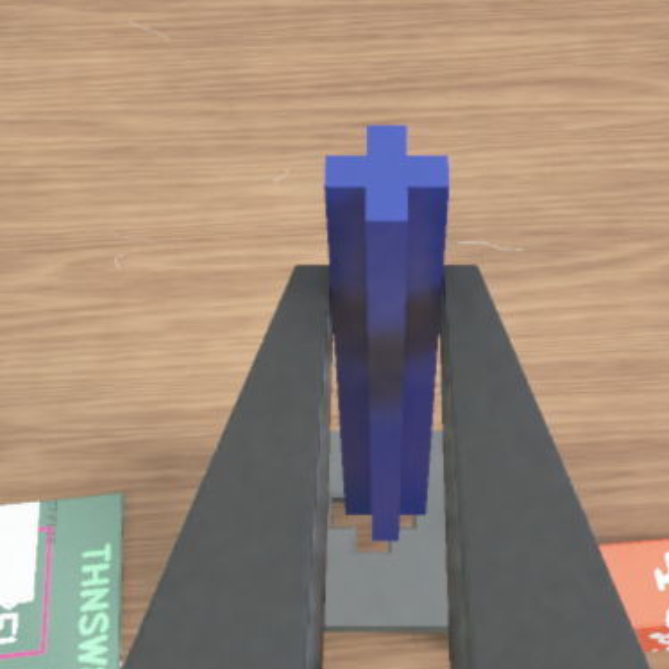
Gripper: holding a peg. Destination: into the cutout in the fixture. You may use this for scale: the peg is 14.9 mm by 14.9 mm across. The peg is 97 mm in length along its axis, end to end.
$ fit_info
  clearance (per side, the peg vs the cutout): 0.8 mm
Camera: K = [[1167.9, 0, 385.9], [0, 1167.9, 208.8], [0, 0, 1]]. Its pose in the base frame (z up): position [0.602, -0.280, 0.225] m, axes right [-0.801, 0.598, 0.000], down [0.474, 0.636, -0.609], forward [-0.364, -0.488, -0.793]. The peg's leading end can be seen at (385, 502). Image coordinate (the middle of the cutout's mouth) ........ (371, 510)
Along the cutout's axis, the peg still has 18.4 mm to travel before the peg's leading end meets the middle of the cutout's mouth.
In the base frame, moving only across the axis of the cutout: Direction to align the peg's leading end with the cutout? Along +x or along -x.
-x
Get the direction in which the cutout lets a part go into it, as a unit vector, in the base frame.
[0.00, 0.00, -1.00]
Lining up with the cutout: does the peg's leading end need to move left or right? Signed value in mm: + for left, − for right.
2.7
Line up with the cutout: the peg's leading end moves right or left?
left
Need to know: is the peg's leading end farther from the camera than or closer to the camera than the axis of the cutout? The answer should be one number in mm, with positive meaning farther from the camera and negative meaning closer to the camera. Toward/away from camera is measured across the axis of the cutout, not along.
-6.3
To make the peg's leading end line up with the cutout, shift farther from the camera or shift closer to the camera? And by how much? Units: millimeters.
6.3 mm farther
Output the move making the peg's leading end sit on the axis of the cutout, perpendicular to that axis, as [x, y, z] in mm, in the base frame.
[-1.5, -6.7, 0.0]
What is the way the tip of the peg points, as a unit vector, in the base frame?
[0.00, 0.00, -1.00]
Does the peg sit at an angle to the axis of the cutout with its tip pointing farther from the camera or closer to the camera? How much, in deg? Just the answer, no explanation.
0°
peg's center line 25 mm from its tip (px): (385, 441)
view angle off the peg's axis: 24°
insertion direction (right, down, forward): [0.00, 0.61, 0.79]
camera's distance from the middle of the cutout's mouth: 24.3 cm
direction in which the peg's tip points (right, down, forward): [0.00, 0.61, 0.79]
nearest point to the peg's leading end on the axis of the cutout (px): (371, 470)
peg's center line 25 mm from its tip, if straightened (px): (385, 441)
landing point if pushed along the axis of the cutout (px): (385, 540)
